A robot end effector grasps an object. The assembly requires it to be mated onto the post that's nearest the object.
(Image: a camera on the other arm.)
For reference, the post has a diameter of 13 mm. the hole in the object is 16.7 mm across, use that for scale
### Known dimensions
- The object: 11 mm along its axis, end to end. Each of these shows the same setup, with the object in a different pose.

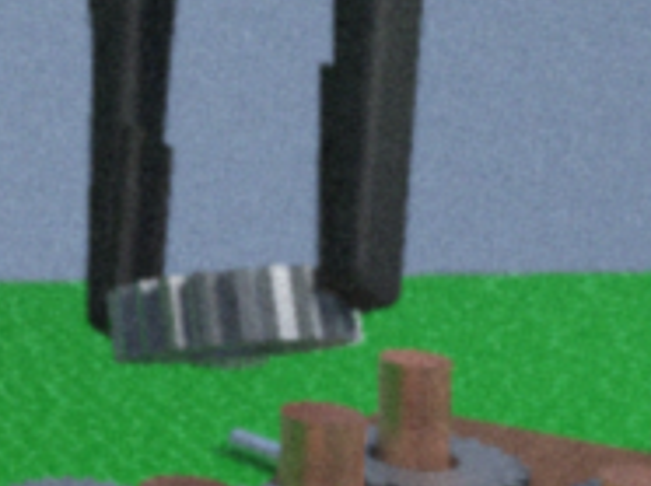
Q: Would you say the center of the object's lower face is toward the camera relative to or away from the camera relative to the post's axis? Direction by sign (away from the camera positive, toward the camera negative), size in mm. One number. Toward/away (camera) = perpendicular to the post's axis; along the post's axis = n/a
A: +6.1
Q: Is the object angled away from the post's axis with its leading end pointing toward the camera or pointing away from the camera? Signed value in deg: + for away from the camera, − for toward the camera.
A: -17

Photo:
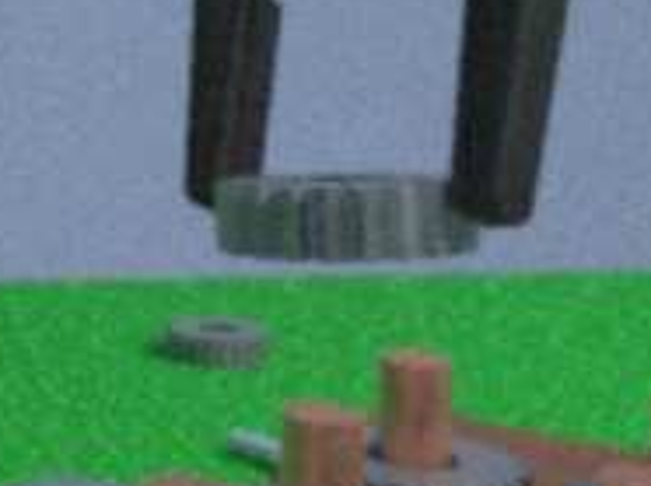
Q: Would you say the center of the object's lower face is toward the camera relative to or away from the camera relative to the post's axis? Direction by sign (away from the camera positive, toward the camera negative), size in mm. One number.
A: +4.4
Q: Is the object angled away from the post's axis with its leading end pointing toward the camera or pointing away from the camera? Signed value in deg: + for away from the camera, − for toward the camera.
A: -2

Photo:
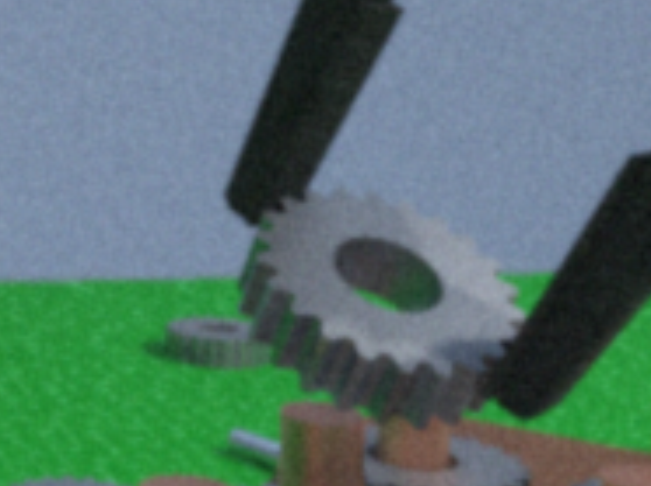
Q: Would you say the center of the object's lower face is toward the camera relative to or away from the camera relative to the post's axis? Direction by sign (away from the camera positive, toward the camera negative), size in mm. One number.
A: -1.8
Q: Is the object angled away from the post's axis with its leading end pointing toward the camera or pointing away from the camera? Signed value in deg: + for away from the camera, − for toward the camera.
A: +29

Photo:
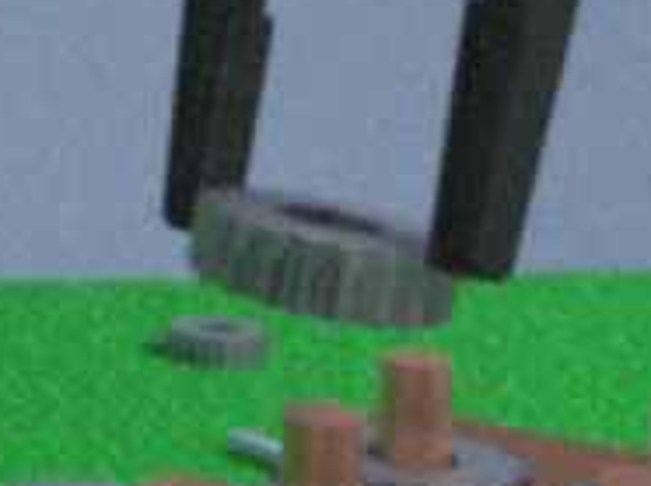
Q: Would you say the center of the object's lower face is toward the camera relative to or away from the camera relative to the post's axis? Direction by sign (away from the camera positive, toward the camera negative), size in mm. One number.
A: -3.0
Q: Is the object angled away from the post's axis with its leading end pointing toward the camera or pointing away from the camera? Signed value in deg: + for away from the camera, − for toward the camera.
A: +3

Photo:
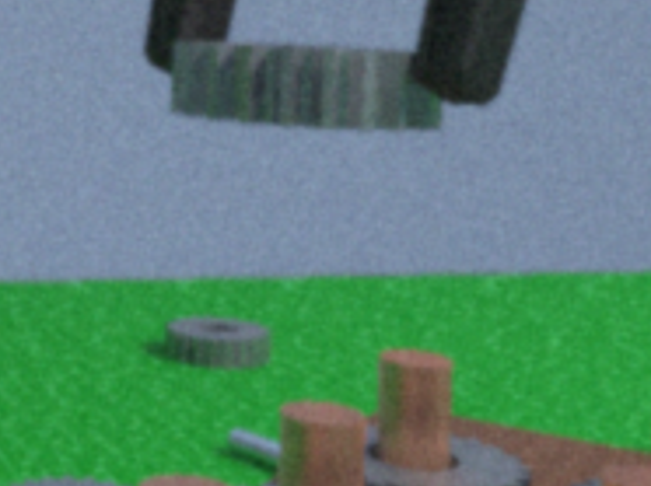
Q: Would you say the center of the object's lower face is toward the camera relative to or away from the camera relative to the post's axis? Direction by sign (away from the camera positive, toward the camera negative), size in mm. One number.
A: -5.8
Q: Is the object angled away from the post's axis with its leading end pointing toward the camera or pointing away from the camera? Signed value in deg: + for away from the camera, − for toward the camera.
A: +1

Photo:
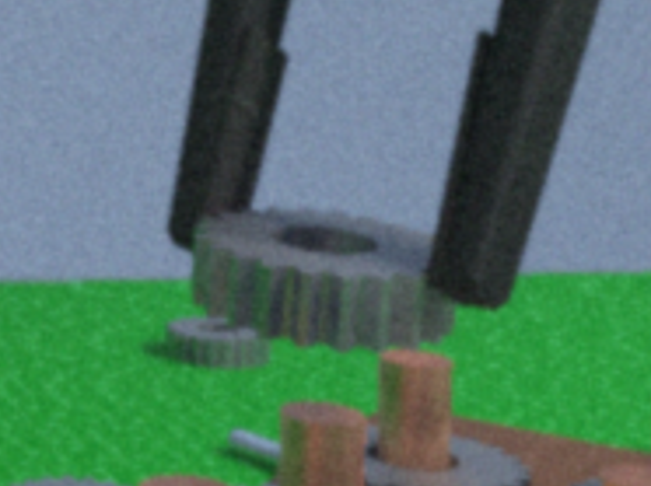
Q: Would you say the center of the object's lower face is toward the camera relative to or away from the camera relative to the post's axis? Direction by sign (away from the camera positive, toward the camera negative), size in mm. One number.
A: +1.6
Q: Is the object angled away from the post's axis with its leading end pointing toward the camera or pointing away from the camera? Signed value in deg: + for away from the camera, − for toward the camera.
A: +6

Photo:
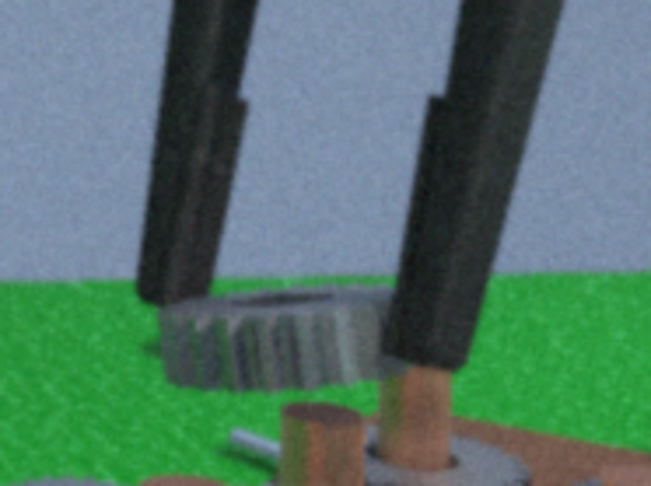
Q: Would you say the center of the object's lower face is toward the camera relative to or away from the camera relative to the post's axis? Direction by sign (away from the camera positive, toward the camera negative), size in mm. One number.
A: +3.0
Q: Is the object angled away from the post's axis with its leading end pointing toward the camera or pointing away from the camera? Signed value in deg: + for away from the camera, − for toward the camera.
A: -4

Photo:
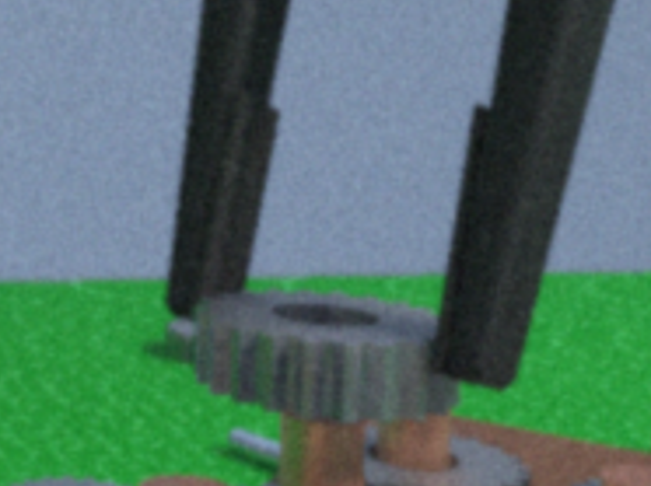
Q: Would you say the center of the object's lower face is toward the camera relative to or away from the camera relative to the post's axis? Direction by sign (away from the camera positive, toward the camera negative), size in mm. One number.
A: 0.0
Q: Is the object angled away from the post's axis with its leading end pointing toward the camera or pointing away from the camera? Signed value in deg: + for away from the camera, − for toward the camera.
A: 0
